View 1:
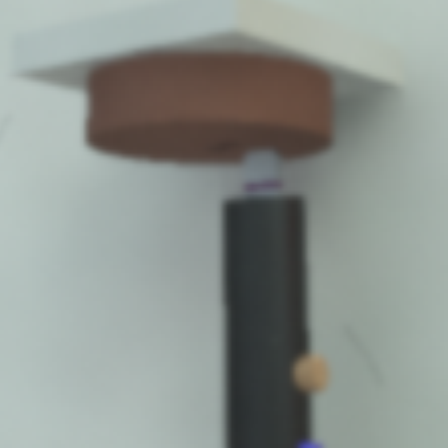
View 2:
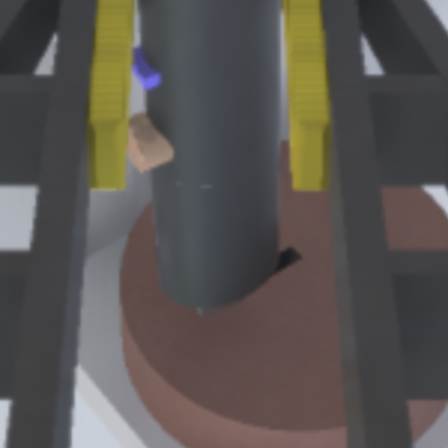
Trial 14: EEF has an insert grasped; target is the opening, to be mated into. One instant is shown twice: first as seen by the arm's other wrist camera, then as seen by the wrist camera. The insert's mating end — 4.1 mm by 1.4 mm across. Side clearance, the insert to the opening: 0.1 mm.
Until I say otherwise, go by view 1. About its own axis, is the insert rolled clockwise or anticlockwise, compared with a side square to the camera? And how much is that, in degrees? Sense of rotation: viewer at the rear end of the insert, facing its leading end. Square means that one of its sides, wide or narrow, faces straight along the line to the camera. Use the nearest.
Hard to tell from this view: probably between 16 degrees clockwise and 36 degrees anticlockwise. A closer look or another angle would help.
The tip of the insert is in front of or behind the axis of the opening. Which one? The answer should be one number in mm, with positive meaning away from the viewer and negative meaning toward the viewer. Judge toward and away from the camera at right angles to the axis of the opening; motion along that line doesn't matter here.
-5.1
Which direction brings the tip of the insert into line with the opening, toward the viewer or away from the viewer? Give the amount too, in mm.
5.1 mm away
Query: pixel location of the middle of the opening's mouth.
(223, 146)
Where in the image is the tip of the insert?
(262, 151)
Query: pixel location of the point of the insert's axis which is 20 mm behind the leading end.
(266, 330)
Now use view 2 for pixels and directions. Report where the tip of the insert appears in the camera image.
(220, 305)
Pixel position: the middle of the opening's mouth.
(276, 264)
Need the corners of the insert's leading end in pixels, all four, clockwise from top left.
(198, 308), (235, 291), (242, 301), (205, 318)
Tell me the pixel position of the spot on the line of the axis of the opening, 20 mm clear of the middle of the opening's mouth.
(281, 109)
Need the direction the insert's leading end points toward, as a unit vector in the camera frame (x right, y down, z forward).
[0.02, 0.65, 0.76]
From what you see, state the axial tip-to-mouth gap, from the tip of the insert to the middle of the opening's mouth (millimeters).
1.5
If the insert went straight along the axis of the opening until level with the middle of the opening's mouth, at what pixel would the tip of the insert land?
(220, 315)
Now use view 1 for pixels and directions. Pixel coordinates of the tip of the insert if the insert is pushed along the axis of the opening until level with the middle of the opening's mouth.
(262, 138)
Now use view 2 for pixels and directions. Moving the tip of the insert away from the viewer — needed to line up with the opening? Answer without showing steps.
Yes
